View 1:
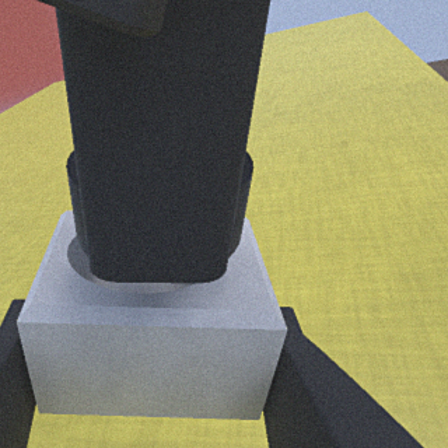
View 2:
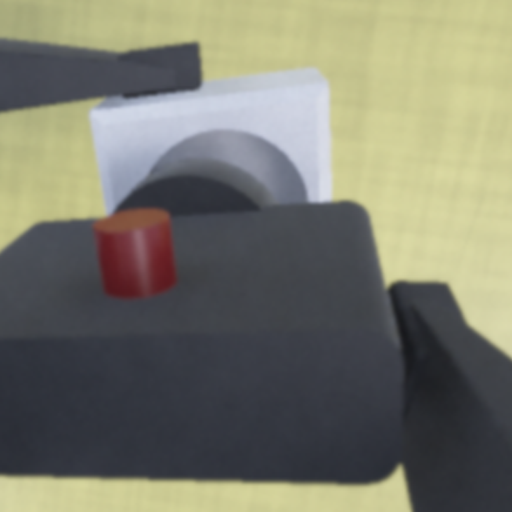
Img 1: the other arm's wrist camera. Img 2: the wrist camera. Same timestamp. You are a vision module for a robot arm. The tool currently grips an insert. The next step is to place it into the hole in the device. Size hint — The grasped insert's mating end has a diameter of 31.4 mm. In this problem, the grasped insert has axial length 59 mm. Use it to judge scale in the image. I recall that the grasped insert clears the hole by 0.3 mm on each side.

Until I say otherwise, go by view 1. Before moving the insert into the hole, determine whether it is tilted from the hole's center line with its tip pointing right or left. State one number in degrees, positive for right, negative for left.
1

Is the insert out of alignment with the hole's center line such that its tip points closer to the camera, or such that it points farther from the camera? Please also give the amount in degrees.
5 deg farther

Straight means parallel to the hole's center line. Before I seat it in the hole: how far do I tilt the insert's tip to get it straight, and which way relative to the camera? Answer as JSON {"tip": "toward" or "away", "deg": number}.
{"tip": "toward", "deg": 5}

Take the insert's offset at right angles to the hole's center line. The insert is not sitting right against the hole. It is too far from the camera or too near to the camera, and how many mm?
Too near to the camera, by 4 mm.

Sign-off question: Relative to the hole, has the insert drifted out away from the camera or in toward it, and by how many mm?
In toward the camera, 4 mm

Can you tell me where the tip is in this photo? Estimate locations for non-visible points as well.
(158, 234)

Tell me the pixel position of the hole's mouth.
(143, 249)

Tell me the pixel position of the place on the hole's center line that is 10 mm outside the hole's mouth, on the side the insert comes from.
(144, 203)

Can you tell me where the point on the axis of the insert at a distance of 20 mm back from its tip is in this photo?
(160, 125)

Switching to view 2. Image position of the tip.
(201, 242)

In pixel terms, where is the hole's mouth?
(222, 216)

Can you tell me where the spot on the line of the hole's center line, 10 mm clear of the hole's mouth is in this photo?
(221, 232)

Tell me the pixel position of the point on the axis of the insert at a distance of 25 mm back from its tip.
(177, 294)

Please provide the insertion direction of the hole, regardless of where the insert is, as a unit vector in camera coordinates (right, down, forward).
[0.11, -0.43, 0.90]

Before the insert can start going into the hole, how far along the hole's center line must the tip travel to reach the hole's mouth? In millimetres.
6 mm

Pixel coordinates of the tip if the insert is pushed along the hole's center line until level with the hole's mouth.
(203, 232)

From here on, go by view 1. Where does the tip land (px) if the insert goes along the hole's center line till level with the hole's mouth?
(157, 259)
